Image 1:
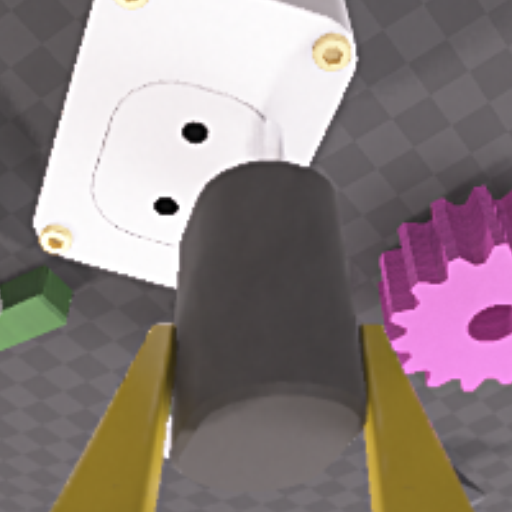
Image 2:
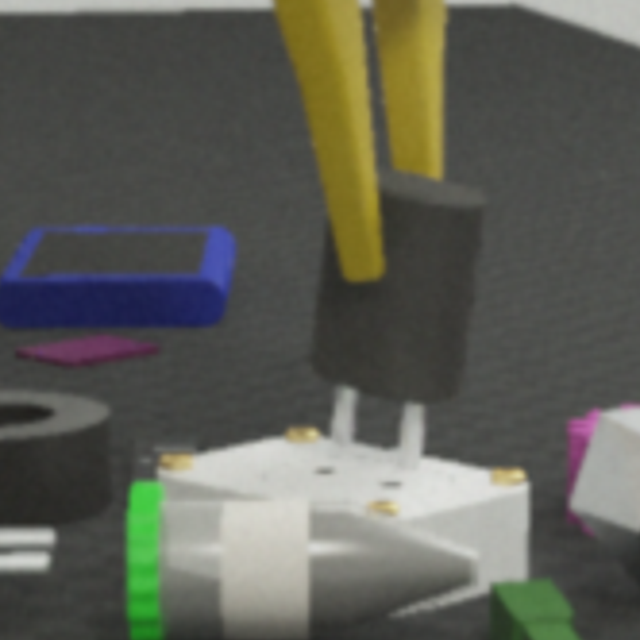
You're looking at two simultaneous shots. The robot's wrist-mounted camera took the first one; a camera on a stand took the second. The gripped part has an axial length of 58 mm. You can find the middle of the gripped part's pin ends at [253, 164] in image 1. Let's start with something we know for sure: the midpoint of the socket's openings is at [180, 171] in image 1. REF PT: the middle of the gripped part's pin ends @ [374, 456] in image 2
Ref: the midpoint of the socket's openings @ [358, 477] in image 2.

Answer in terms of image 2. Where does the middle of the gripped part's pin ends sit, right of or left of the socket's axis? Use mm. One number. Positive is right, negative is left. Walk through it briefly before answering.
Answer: Leading end at [374, 456], socket at [358, 477]
Gap along the axis ≈ 1.4 mm
Pushed straight in, it lands at [374, 462]
Its miss has a component of 16.6 px right
Scale that way ≈ 4.85 px/mm
Offset = 16.6 / 4.85 = 3.4 mm
=> +3.4
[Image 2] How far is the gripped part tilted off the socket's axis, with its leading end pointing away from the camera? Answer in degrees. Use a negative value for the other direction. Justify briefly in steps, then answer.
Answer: If it were straight, the gripped part would be seen about 77° from end-on
It's seen about 76° from end-on
Its back end leans 77 - 76 = 1° closer to the camera, so its leading end points farther from the camera
=> +1
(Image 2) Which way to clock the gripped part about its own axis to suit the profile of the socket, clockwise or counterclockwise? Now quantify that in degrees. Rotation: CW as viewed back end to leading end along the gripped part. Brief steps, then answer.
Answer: Across its leading end, its midline runs from [334, 442] to [415, 470]
Matched to the socket, that would run from [335, 442] to [414, 470]
So it's rolled about 2° counterclockwise
=> 2° clockwise
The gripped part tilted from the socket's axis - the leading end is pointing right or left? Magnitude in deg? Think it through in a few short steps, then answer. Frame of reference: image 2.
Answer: Leading end at [374, 456]
50 mm back along its center line: [404, 221]
If it were straight, that would be at [372, 218]
The difference has a component of 31.8 px right
At about 4.88 px/mm, that's 31.8 / 4.88 = 6.5 mm
Its back end leans asin(6.5 / 50) = 7° that way, so its leading end points left
=> 7° left
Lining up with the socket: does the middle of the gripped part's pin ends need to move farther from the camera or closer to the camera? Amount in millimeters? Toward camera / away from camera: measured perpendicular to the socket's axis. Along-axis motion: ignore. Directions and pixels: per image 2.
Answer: 13.8 mm closer
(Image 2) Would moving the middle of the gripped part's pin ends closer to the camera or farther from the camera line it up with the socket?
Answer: Closer
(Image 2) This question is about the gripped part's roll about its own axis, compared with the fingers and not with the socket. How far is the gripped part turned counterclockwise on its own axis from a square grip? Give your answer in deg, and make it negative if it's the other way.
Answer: -19
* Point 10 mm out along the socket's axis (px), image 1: [176, 204]
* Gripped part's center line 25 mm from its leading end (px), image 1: [258, 268]
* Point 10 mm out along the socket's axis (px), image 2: [357, 430]
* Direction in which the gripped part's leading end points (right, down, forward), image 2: [-0.13, 0.96, 0.23]
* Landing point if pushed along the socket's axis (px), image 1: [253, 159]
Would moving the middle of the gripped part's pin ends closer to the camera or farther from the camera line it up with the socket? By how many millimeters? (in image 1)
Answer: 3.7 mm farther
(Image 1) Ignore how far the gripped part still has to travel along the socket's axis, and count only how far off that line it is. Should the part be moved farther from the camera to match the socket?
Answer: Yes
